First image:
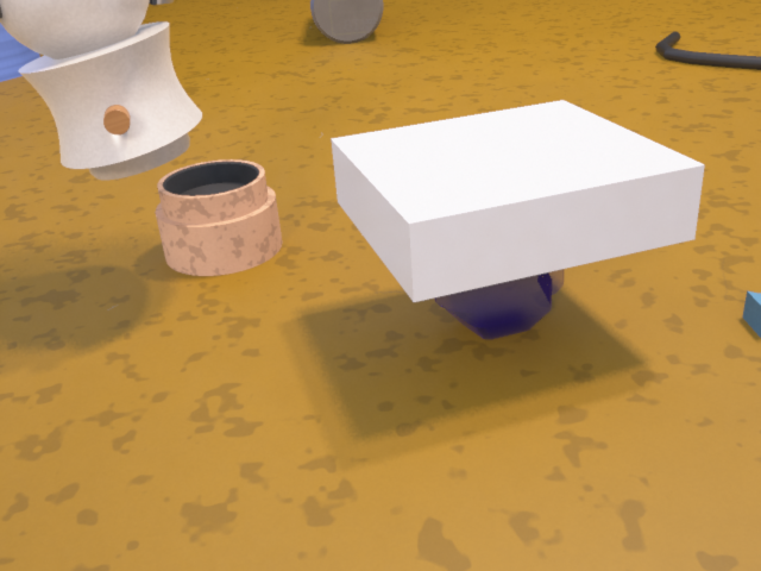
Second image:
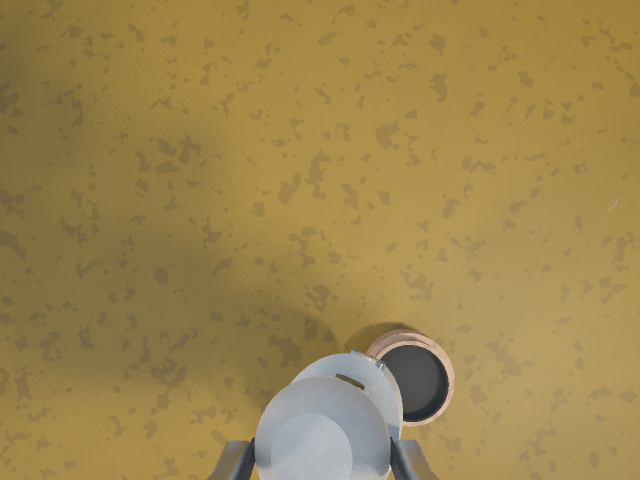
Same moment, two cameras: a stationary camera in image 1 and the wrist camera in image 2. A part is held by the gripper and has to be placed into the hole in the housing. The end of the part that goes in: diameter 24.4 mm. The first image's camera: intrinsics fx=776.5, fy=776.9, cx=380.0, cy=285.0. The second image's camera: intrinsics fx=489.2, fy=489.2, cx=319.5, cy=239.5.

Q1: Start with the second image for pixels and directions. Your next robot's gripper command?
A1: Swing the part's rear end 7.5° to the right and 7.1° toward the bottom of the picture, pivoting on its tip. Shift the part 21.5 mm to the right and 9.9 mm toward the top of the picture. Then push it straight in.
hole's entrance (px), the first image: [211, 177]
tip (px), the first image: [142, 159]
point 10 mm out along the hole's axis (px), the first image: [204, 142]
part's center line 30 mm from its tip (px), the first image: [90, 33]
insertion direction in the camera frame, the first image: [0.07, 0.88, 0.47]
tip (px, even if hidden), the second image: [347, 422]
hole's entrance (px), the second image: [410, 383]
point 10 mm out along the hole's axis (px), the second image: [413, 389]
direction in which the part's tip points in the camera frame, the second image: [0.21, 0.21, 0.96]
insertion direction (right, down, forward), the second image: [0.08, 0.09, 0.99]
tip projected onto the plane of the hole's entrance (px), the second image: [347, 411]
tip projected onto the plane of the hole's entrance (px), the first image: [154, 211]
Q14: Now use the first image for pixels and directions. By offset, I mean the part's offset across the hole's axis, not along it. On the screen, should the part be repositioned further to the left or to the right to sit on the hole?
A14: It should be repositioned further to the right.
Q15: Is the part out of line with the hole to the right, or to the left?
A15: left
